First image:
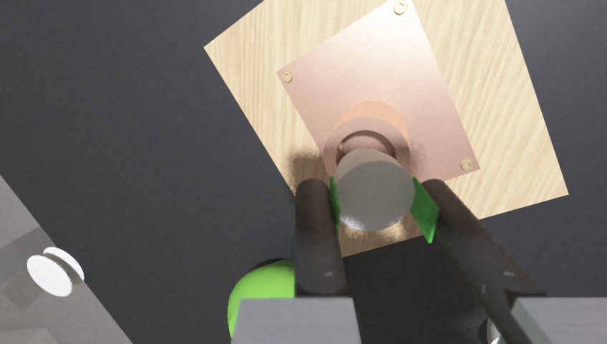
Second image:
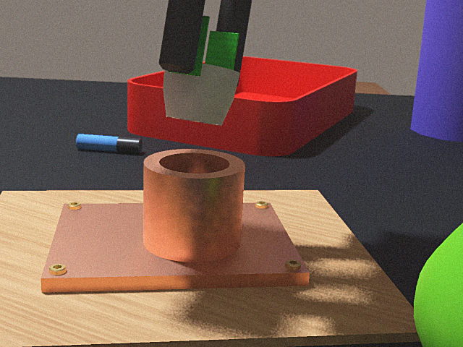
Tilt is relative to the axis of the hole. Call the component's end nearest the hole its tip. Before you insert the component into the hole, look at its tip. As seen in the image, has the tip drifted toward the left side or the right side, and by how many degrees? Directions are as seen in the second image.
The left side, 7 degrees

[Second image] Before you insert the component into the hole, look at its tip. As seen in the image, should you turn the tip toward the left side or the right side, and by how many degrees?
The right side, 7 degrees

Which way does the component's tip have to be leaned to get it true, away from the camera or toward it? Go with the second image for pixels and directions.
Away

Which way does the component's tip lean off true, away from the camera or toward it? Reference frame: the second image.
Toward

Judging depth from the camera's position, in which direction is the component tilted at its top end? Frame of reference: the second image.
Away from the camera's position

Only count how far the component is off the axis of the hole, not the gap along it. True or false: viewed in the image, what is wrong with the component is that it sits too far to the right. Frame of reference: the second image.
False

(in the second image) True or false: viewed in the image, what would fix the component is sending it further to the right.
True

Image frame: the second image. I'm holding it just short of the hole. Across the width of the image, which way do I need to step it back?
To the right.
